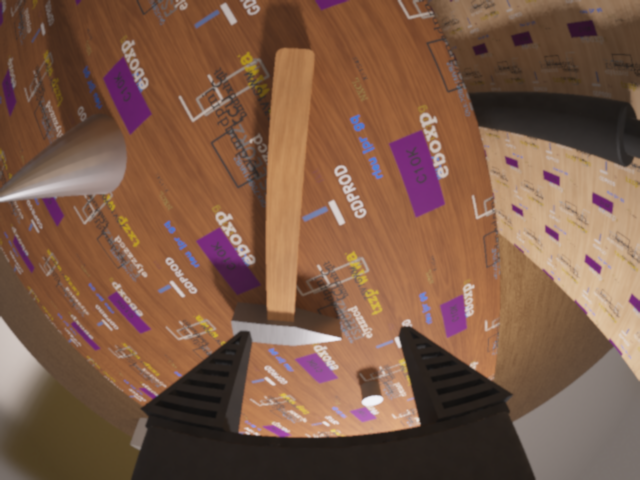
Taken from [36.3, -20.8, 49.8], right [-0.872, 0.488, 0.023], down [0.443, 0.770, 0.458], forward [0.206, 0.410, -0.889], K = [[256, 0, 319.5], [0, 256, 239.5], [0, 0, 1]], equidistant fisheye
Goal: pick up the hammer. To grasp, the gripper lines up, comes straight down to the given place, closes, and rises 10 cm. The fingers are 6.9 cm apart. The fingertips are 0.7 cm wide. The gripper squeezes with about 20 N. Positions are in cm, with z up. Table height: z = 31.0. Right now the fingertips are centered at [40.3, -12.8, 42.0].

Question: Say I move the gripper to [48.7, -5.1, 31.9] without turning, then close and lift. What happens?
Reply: A finger hits the hammer on the way in.

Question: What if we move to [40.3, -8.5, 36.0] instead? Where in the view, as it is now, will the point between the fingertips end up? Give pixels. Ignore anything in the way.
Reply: [350, 307]

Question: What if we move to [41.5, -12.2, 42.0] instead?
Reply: [310, 351]

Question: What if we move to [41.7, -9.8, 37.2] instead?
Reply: [326, 315]

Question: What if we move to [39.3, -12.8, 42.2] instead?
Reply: [347, 332]

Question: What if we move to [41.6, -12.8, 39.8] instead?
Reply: [302, 313]

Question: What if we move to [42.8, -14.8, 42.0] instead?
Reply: [256, 328]

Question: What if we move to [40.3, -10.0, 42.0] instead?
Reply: [352, 365]

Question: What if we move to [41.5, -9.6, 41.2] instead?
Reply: [333, 364]
